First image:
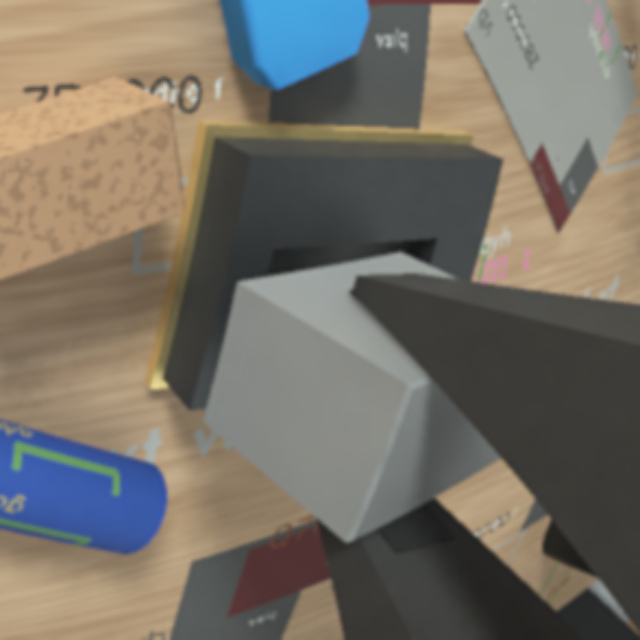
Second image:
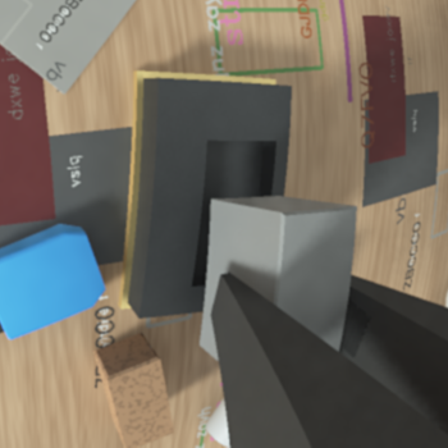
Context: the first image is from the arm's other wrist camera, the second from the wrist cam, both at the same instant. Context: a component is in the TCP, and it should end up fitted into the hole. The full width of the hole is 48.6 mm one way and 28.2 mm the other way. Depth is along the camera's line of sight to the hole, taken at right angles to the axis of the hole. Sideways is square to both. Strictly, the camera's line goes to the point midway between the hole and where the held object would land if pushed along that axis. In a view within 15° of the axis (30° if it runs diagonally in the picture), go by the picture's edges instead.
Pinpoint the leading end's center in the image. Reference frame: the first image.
(308, 332)
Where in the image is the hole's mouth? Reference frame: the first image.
(346, 307)
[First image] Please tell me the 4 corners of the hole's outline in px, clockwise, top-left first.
(273, 248), (437, 238), (402, 354), (238, 380)
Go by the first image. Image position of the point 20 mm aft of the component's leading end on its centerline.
(384, 378)
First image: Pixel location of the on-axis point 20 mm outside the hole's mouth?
(407, 352)
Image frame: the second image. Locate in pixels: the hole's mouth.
(236, 214)
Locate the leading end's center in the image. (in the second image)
(241, 270)
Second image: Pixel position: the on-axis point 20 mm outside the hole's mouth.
(270, 231)
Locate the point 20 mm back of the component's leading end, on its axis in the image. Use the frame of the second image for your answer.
(275, 285)
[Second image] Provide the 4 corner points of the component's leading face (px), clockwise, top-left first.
(211, 201), (276, 197), (264, 331), (200, 342)
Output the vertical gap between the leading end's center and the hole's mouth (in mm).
7.9
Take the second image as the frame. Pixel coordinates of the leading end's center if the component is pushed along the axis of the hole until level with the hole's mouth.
(229, 262)
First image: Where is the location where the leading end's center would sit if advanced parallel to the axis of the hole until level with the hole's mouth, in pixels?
(286, 313)
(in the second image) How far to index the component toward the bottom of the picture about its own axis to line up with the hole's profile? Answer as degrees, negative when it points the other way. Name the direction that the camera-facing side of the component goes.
-0.3
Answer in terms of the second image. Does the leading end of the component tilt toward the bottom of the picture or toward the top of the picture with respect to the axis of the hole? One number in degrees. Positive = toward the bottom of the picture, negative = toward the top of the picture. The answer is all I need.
6.3
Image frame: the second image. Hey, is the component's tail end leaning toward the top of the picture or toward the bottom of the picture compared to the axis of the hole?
up
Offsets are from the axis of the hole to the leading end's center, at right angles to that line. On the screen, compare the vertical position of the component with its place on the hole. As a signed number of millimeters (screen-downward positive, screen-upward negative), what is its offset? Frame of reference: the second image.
+14.9 mm
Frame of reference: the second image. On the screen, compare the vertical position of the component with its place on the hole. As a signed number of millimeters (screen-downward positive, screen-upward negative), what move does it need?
-14.9 mm
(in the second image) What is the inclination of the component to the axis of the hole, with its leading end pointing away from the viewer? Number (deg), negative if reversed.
5.3
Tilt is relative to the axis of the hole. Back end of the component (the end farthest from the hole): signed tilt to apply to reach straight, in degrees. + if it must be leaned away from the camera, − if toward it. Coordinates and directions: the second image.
5.3°
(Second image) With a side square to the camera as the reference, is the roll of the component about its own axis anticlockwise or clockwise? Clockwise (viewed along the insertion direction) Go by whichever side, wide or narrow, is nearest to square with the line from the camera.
anticlockwise
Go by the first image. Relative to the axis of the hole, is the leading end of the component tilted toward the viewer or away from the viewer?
toward
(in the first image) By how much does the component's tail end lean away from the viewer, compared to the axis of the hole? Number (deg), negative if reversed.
6.2
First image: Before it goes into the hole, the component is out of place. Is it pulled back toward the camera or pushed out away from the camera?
Pulled back
